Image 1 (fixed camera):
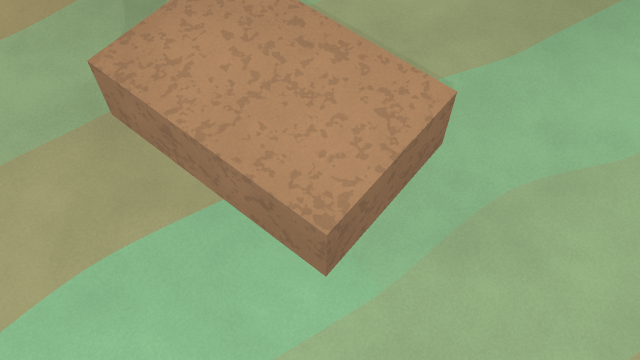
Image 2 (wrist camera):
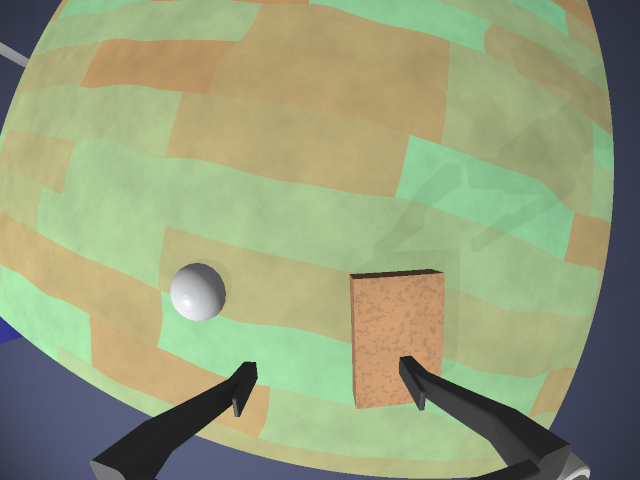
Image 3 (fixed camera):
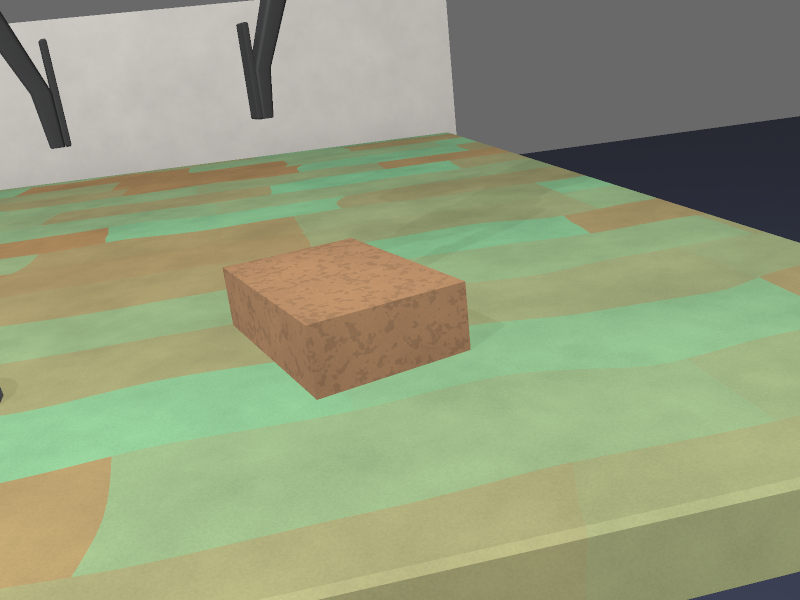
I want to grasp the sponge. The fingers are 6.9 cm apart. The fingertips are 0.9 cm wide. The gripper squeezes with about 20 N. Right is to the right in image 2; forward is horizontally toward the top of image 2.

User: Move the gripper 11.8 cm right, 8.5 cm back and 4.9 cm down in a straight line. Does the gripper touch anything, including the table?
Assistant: No
